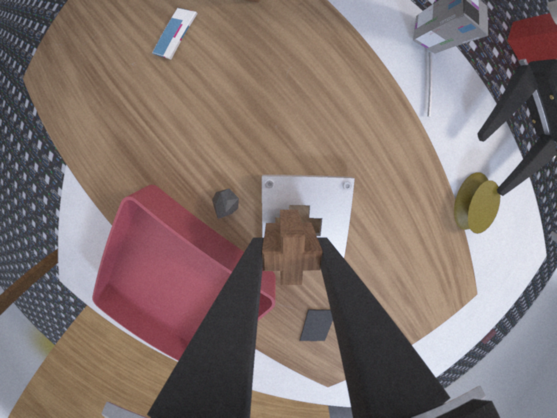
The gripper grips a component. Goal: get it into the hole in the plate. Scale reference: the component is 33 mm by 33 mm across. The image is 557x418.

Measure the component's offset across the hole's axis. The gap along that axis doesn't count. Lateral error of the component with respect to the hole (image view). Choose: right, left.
Left
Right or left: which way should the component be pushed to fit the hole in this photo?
It should be pushed to the right.
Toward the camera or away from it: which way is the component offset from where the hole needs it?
Toward
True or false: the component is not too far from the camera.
True
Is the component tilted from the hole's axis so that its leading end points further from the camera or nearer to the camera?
further
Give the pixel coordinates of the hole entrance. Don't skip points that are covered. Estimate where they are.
x=298, y=227
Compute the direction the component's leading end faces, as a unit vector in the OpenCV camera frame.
[-0.01, -0.30, 0.95]
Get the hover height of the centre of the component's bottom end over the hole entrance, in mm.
7 mm
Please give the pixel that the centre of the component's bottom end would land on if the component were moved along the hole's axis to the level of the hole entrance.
x=288, y=226
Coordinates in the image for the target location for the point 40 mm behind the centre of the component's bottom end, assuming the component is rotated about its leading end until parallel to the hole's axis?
x=291, y=260
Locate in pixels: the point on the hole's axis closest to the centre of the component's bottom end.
x=299, y=230
